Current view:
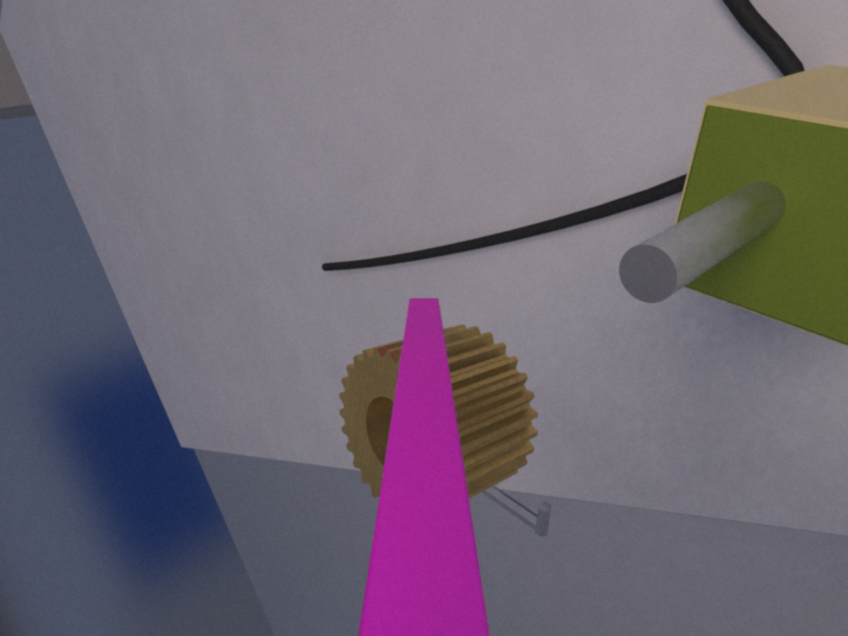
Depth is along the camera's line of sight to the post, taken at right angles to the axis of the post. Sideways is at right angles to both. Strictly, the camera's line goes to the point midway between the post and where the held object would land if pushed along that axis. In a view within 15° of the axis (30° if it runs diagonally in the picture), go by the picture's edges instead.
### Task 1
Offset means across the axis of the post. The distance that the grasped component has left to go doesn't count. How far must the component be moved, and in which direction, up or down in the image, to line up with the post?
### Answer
3 mm up
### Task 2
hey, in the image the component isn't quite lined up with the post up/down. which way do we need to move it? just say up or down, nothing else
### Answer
up
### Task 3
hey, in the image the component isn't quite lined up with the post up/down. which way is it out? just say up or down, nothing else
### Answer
down
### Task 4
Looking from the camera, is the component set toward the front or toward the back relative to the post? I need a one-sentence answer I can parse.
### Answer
It is set toward the back.
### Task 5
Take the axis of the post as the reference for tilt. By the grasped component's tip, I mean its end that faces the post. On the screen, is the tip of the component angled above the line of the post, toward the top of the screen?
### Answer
No
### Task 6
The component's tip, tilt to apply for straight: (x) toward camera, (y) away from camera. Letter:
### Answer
x
